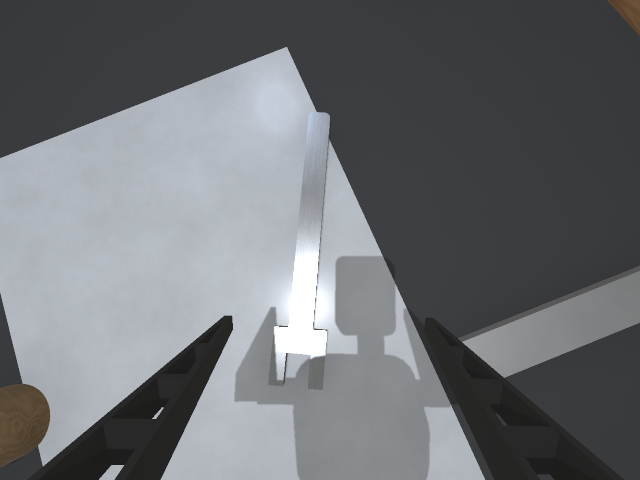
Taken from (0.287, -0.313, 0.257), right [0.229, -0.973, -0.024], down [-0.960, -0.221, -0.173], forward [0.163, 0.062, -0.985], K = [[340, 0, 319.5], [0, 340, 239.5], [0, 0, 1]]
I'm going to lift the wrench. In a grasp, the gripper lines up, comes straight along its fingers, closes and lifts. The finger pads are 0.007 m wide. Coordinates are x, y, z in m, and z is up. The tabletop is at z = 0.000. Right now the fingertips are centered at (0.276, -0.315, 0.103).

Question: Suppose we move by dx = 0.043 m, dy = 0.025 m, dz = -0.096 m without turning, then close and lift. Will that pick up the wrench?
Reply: Yes

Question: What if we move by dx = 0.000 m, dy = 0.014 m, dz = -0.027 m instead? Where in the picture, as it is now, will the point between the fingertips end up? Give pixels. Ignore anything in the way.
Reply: (301, 313)

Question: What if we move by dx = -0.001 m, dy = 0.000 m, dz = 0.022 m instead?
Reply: (327, 331)
